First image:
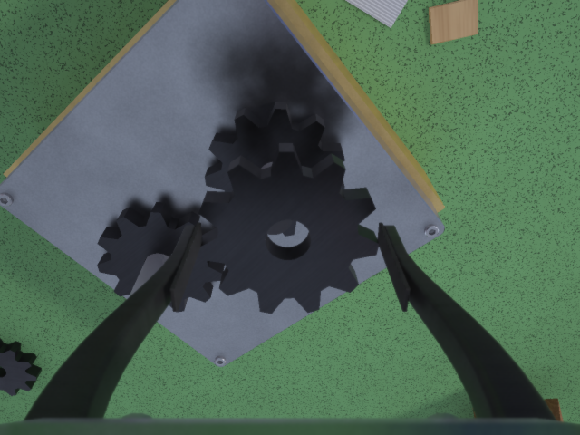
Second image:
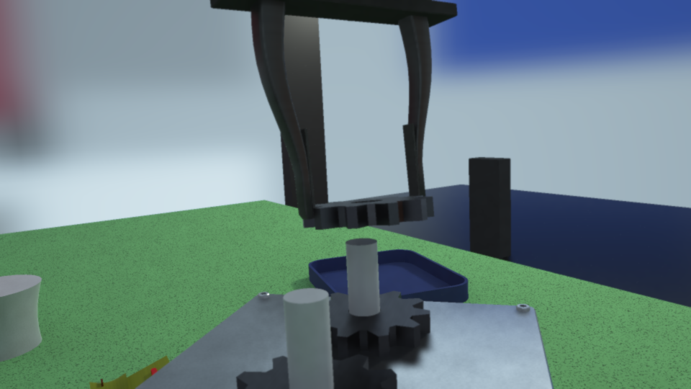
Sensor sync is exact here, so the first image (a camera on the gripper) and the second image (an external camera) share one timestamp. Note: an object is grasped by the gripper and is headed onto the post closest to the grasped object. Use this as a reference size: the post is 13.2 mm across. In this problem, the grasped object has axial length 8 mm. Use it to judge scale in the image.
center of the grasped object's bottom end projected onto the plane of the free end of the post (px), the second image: (369, 239)
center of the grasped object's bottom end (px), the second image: (368, 221)
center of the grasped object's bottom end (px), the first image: (287, 227)
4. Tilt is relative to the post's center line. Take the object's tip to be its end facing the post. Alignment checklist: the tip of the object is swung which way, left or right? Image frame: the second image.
right
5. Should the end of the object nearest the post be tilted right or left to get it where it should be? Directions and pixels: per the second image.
left
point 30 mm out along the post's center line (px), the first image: (268, 275)
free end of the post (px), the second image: (361, 241)
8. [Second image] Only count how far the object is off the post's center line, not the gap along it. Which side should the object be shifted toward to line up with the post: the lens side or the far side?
the lens side
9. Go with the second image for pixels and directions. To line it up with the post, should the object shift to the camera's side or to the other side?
the camera's side
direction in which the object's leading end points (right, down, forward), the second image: [0.09, 1.00, 0.03]
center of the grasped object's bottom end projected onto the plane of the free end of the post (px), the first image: (287, 215)
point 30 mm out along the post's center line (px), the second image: (358, 170)
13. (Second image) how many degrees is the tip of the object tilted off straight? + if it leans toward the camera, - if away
+6°
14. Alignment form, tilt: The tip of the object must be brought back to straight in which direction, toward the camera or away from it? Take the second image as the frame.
The tip must be brought back 6° away from the camera.
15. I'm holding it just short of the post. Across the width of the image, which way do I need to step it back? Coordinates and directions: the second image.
To the left.
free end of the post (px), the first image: (272, 218)
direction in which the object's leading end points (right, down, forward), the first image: [-0.02, -0.43, 0.90]
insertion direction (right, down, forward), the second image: [0.05, 0.99, 0.14]
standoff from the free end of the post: 0.008 m
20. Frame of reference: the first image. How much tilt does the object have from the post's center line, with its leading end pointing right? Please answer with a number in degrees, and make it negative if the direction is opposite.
-1
